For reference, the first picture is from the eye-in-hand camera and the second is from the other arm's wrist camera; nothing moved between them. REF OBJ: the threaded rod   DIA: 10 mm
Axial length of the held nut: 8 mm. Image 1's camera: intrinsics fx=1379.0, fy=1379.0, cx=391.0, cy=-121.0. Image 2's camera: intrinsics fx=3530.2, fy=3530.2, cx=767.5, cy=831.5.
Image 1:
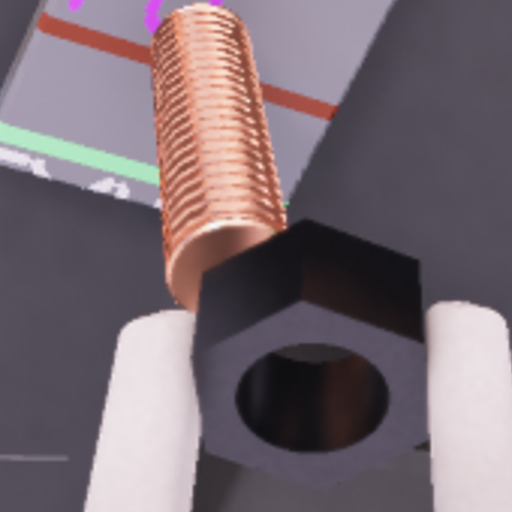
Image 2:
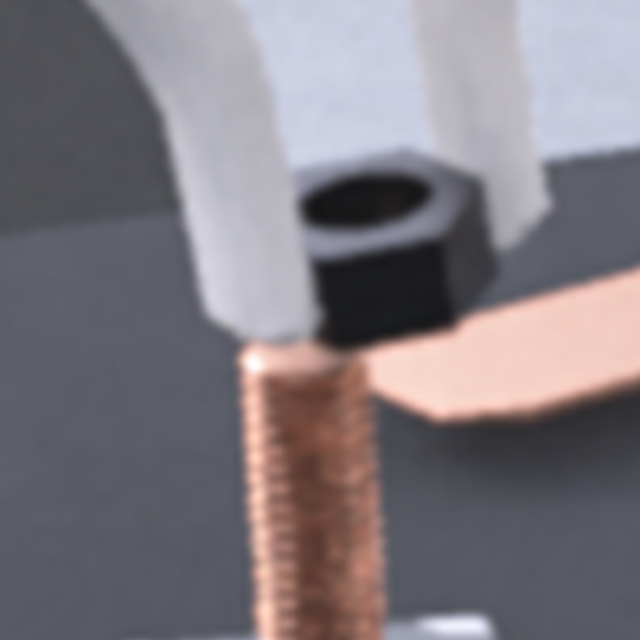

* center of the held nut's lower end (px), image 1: [315, 310]
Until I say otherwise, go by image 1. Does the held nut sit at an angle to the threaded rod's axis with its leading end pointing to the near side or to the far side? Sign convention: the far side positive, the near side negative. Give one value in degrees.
-2
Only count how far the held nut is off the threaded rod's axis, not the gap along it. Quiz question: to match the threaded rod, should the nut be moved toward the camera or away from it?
Toward it
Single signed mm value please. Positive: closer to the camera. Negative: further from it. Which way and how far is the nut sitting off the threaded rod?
-2.5
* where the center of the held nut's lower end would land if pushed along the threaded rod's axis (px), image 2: [384, 340]
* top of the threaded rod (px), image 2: [305, 350]
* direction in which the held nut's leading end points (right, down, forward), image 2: [0.10, 0.80, 0.59]
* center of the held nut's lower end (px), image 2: [382, 301]
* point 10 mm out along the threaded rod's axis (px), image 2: [298, 224]
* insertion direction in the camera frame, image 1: [-0.19, -0.40, 0.89]
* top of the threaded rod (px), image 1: [231, 272]
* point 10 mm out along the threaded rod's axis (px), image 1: [244, 367]
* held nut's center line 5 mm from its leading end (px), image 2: [371, 242]
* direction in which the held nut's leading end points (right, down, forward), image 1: [-0.02, -0.46, 0.89]
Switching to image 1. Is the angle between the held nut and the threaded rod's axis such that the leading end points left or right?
right
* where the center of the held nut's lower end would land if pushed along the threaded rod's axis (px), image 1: [309, 282]
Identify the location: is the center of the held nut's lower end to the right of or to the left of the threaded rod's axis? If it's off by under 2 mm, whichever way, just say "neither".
right
